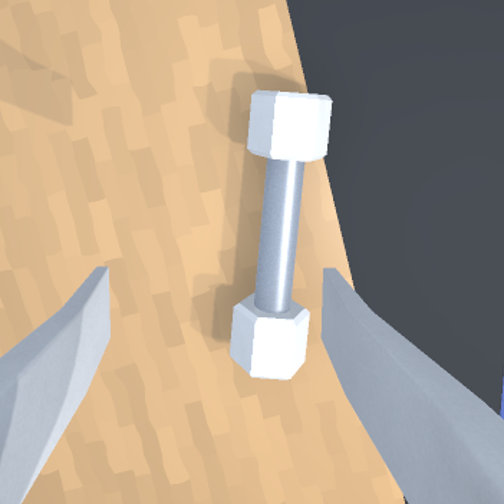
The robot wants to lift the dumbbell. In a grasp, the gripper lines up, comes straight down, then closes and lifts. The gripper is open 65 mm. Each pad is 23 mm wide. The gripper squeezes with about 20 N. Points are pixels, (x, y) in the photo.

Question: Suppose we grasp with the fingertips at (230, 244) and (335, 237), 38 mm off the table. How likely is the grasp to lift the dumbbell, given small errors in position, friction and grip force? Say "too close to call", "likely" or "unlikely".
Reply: unlikely
